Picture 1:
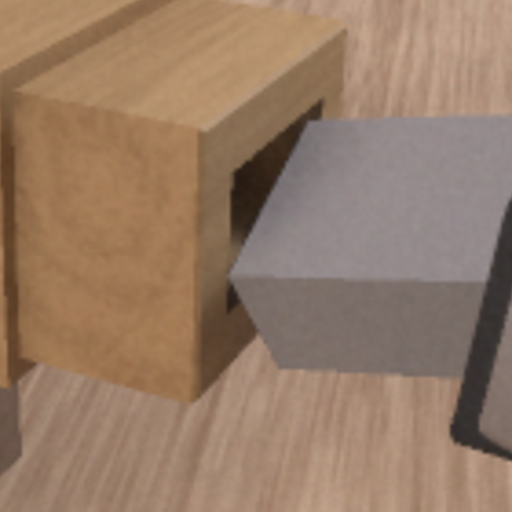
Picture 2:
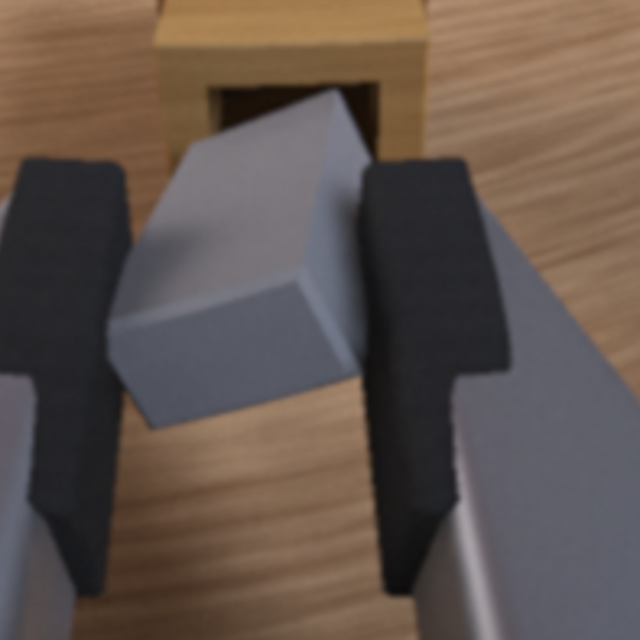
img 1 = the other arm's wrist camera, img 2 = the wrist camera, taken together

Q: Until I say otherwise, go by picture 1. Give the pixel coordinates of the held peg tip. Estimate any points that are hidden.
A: (286, 242)
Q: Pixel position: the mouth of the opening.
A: (277, 201)
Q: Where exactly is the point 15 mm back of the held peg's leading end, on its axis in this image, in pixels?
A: (450, 244)
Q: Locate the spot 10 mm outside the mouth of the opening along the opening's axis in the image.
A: (389, 225)
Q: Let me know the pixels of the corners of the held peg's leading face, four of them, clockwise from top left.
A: (301, 133), (338, 213), (270, 354), (227, 275)
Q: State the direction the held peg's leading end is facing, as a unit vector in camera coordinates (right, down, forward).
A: [-0.90, 0.01, 0.44]
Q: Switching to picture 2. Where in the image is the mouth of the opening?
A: (294, 128)
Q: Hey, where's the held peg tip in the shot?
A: (283, 156)
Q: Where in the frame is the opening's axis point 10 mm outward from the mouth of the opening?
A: (294, 181)
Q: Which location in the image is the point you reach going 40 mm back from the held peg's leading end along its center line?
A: (224, 348)
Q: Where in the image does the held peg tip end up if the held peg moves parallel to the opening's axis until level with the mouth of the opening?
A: (283, 148)
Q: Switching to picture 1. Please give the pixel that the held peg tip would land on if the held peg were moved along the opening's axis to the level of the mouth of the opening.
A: (269, 238)
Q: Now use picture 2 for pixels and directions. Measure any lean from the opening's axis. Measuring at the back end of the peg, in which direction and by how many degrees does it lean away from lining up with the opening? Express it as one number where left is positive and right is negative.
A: +5.9°
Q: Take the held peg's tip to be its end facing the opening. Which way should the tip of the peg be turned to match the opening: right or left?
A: Left
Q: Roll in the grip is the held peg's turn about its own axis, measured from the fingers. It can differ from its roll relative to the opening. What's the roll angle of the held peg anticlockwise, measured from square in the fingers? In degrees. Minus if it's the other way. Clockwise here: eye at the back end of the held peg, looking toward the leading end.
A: 25.2
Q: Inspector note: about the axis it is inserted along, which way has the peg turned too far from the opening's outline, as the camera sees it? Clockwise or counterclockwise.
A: counterclockwise
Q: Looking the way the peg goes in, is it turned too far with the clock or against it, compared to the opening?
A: Against it
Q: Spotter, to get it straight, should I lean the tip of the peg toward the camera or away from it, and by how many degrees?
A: Toward the camera, 14.1°
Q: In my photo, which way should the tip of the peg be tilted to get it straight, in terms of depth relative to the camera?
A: Toward the camera
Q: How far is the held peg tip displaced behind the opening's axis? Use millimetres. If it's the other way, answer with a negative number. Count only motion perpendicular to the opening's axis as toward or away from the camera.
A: 3.0
